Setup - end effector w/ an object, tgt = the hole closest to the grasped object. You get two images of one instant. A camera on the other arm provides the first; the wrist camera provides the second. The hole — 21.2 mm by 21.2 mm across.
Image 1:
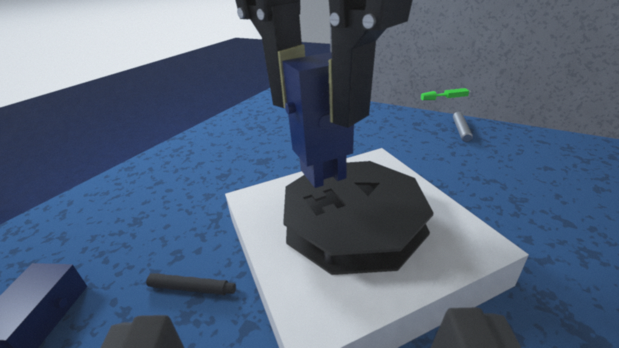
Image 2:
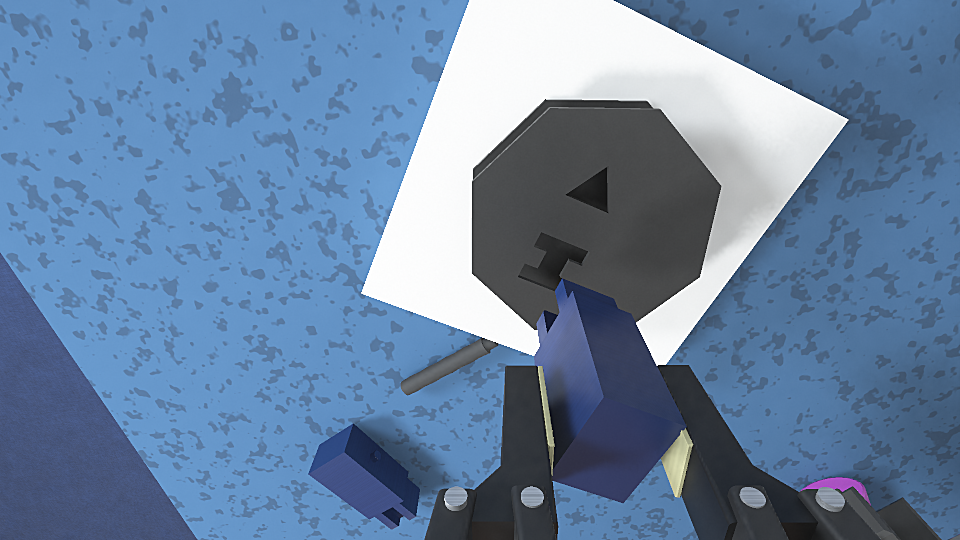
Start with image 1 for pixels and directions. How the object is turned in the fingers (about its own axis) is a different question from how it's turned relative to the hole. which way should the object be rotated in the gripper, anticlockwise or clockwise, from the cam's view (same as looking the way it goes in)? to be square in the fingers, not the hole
anticlockwise
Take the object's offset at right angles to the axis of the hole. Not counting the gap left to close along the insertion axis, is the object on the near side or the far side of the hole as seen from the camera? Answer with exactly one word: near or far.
near
